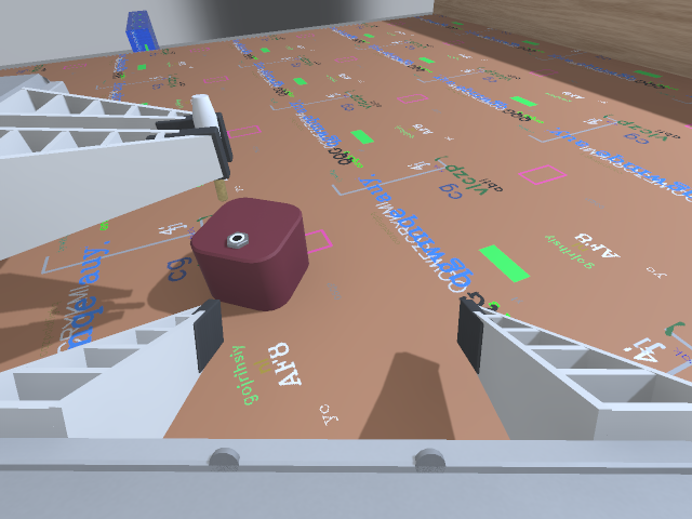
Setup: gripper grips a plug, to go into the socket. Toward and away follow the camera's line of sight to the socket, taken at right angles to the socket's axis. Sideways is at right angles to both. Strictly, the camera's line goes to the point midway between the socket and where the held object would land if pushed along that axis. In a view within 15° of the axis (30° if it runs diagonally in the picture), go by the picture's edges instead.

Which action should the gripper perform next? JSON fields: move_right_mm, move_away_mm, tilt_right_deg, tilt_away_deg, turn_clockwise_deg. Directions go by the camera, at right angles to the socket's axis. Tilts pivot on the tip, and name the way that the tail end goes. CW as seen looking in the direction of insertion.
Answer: {"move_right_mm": 0.7, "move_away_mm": -0.2, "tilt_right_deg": -4, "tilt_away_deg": -4, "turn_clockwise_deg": 0}
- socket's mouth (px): (237, 238)
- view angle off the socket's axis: 54°
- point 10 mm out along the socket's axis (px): (231, 220)
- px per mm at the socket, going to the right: 2.3
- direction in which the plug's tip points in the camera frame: [0.00, 0.80, 0.60]
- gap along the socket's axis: 20 mm
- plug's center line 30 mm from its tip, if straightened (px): (201, 128)
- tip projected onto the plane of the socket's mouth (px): (235, 238)
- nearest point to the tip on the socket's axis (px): (225, 199)
